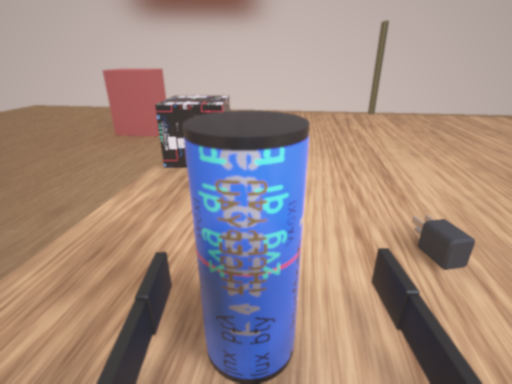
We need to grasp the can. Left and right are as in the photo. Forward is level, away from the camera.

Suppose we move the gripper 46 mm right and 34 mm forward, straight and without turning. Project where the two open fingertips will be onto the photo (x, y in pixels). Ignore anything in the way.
(264, 230) and (431, 227)

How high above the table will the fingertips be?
67 mm

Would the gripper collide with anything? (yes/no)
yes

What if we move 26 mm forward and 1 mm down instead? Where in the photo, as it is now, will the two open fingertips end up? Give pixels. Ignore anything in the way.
(182, 239) and (356, 237)

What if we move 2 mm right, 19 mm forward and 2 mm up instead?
(181, 243) and (364, 240)

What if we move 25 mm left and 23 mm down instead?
(126, 306) and (317, 302)
